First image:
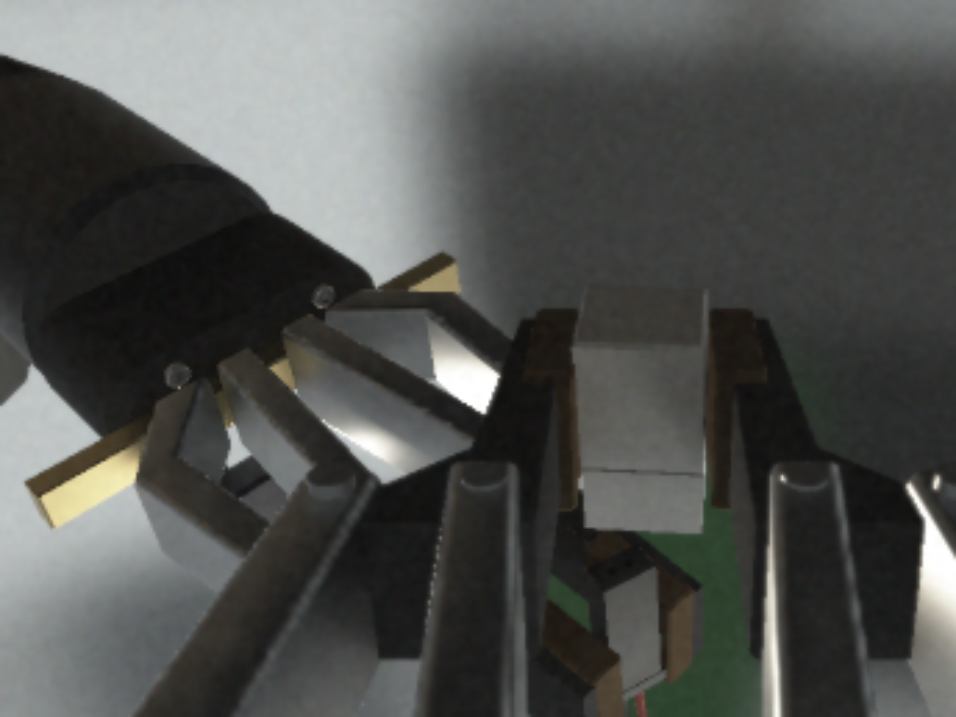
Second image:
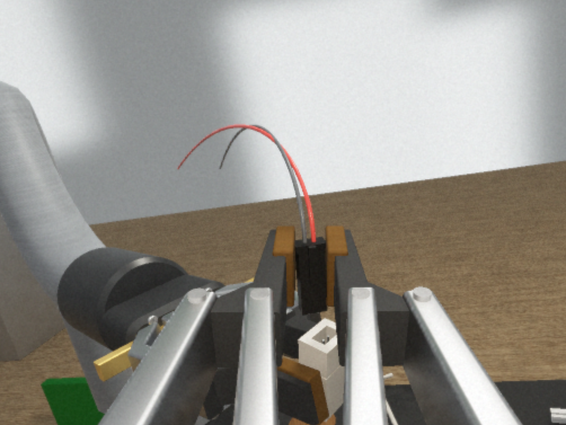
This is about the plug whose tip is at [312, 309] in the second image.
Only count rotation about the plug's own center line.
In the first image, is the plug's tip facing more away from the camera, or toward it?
toward
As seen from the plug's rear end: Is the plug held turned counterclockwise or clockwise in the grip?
counterclockwise
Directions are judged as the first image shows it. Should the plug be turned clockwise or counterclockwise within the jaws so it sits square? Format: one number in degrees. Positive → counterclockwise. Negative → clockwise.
15
